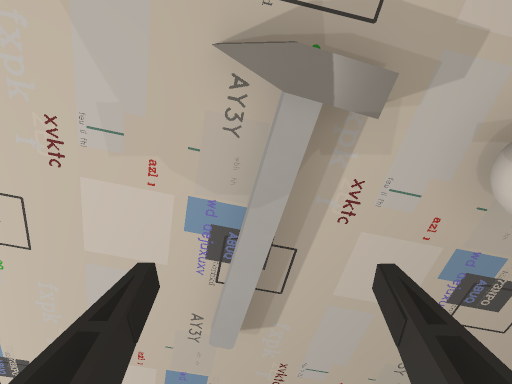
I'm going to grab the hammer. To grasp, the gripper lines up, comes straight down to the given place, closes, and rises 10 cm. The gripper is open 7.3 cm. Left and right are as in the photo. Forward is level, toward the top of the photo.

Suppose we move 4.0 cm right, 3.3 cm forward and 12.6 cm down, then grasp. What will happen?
It's held firmly, and lifts cleanly.

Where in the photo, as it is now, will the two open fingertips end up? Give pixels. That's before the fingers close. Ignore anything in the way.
[270, 102] and [383, 101]

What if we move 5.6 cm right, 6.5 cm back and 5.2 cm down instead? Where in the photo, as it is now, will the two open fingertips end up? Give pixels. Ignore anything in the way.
[295, 299] and [422, 300]

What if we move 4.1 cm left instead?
[39, 272] and [252, 274]

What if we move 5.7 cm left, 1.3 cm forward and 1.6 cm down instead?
[14, 214] and [209, 214]

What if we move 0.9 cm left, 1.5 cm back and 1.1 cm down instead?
[149, 284] and [335, 286]
